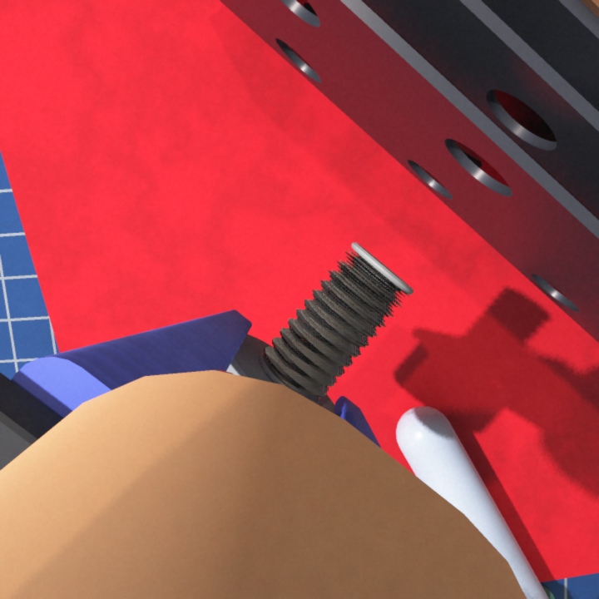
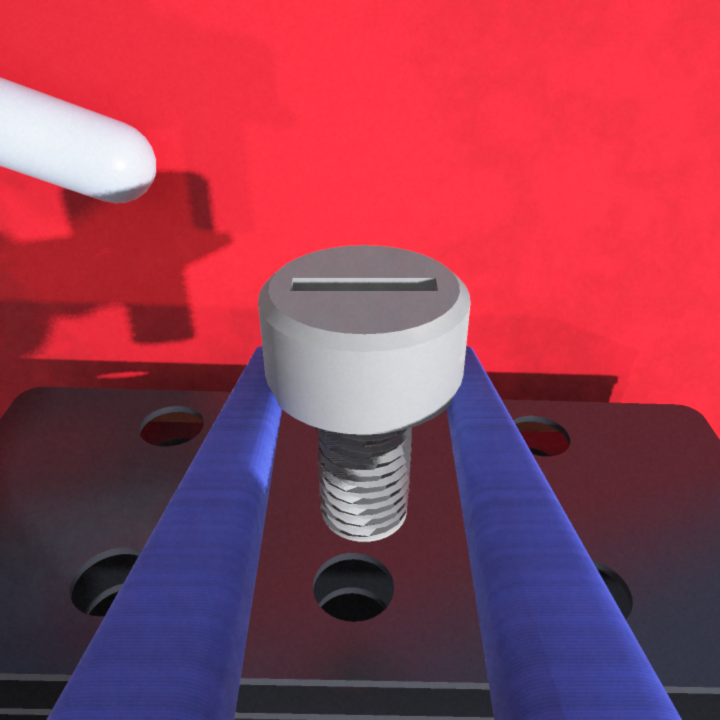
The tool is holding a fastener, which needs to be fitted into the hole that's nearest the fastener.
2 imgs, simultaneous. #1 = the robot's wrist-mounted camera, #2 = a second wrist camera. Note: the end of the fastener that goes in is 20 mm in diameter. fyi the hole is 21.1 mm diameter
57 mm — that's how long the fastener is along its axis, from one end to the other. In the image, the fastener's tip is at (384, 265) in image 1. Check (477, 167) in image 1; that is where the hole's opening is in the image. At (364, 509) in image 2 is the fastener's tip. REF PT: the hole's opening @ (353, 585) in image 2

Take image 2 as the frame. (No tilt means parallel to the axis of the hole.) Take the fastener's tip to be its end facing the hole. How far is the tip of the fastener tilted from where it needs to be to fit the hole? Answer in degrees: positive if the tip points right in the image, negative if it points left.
+2.0°
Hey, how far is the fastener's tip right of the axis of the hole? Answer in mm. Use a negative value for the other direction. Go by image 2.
1.7
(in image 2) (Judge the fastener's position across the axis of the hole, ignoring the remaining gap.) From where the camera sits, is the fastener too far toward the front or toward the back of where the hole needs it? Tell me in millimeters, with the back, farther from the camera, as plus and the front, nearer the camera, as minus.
-4.3 mm
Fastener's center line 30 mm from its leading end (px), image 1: (307, 357)
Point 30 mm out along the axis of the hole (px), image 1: (394, 260)
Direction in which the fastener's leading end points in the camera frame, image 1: [0.63, -0.76, -0.15]
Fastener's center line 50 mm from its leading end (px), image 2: (364, 318)
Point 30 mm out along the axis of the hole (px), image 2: (357, 503)
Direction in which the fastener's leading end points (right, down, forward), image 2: [0.00, 0.84, 0.55]
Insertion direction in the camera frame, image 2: [-0.03, 0.83, 0.55]
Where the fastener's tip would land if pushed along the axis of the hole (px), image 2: (359, 600)
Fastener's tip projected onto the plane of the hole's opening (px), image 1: (477, 162)
